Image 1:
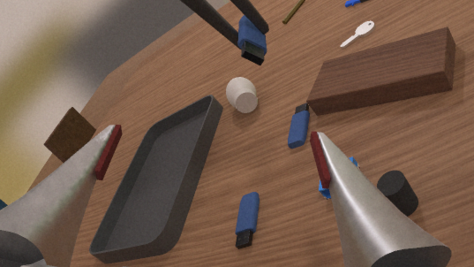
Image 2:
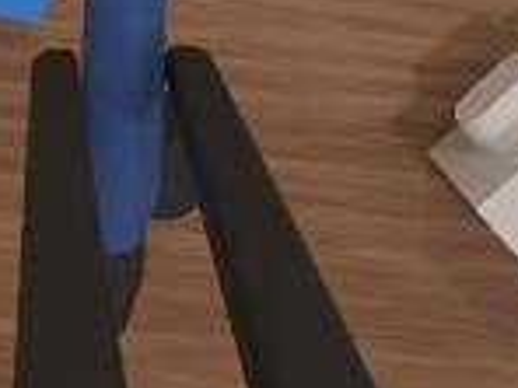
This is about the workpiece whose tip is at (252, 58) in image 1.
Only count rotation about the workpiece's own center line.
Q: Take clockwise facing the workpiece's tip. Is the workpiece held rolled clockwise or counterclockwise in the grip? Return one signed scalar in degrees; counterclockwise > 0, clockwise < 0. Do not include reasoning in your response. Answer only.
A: 21
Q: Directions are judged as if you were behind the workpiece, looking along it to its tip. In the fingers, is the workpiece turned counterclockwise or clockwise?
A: clockwise
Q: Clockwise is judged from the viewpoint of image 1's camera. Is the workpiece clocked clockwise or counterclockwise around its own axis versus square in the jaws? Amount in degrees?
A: 21° counterclockwise
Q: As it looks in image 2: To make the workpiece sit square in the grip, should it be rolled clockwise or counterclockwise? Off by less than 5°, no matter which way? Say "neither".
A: counterclockwise
